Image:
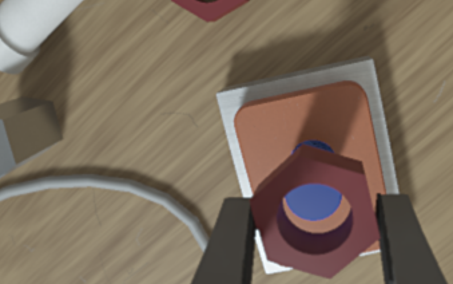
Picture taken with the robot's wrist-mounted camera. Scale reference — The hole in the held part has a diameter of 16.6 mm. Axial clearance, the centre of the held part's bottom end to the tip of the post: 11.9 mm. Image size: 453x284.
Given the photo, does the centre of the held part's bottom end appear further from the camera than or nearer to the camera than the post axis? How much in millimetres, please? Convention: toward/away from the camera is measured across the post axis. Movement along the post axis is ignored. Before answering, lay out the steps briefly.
Leading end at (317, 201), post at (313, 196)
Gap along the axis ≈ 11.9 mm
Pushed straight on, it lands at (316, 183)
Its miss has a component of 12.1 px nearer to the camera
Scale that way ≈ 3.44 px/mm
Offset = 12.1 / 3.44 = 3.5 mm
Final answer: nearer, 3.5 mm

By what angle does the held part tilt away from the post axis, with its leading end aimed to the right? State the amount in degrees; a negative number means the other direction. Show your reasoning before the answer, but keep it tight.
Leading end at (317, 201)
10 mm back along its center line: (315, 215)
If it were straight, that would be at (317, 218)
The difference has a component of 2.0 px to the left
At about 4.49 px/mm, that's 2.0 / 4.49 = 0.4 mm
Its tail end leans asin(0.4 / 10) = 2° that way, so its leading end points to the right
Final answer: 2

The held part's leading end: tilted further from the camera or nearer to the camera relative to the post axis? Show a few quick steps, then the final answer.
Leading end at (317, 201)
10 mm back along its center line: (315, 215)
If it were straight, that would be at (317, 218)
The difference has a component of 3.5 px nearer to the camera
At about 4.02 px/mm, that's 3.5 / 4.02 = 0.9 mm
Its tail end leans asin(0.9 / 10) = 5° that way, so its leading end points further from the camera
Final answer: further

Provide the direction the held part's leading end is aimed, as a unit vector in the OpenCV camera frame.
[0.04, -0.03, 1.00]

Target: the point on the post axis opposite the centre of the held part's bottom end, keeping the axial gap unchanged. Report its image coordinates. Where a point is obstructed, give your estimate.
(313, 214)

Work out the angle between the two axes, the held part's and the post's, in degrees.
6°
